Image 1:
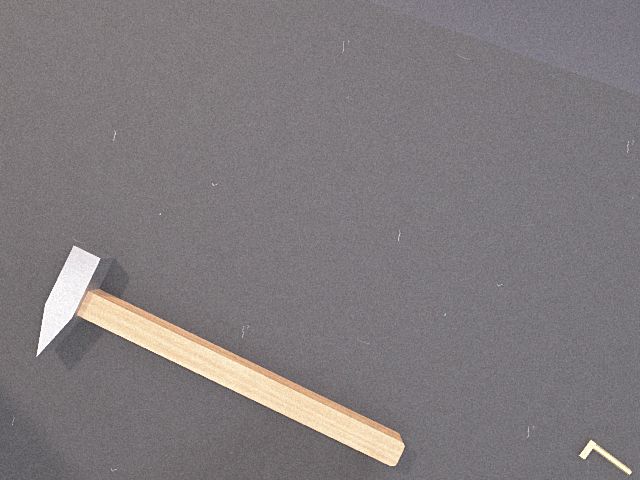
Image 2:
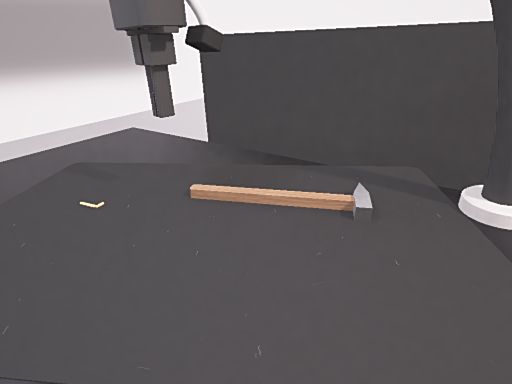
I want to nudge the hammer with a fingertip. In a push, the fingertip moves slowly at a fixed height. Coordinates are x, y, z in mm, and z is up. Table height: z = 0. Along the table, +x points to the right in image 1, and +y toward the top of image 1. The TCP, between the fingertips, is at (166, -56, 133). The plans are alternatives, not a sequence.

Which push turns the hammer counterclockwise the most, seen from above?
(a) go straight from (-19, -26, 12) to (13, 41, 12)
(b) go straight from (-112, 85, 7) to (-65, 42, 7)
(a)

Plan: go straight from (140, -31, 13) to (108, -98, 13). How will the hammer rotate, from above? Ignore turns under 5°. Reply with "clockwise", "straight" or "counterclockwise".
clockwise

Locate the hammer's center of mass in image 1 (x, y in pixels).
(103, 306)

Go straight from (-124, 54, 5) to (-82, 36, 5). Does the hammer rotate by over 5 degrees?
No.

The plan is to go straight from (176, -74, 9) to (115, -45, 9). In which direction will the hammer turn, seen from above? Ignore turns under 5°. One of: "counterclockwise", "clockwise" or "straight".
straight

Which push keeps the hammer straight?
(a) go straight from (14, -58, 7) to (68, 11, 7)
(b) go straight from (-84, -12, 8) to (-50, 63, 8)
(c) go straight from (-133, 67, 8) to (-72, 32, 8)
(c)

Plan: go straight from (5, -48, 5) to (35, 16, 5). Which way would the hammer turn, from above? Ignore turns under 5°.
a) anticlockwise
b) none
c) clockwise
a

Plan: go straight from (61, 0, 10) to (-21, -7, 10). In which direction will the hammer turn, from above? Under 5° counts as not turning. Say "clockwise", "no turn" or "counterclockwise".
clockwise

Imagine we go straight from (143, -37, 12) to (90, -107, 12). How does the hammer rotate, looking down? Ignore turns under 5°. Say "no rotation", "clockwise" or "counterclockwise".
clockwise

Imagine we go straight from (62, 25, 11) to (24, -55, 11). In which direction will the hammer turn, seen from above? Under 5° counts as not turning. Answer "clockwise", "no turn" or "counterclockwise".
clockwise
